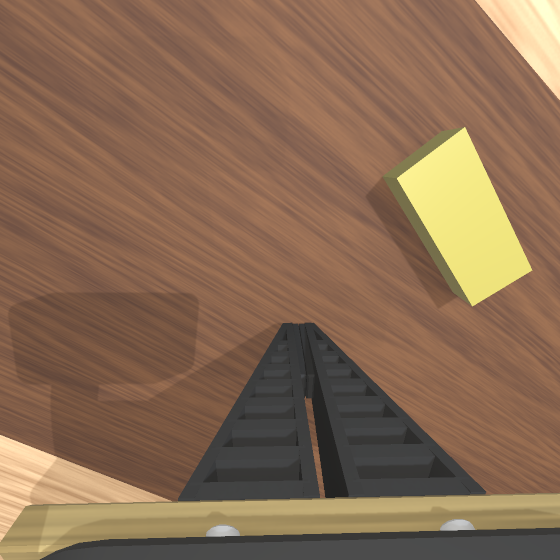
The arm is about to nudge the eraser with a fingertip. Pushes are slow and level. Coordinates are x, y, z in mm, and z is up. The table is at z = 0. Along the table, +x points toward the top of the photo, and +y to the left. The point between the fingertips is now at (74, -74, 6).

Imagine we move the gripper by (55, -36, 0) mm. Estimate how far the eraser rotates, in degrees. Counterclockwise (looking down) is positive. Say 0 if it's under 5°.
-26
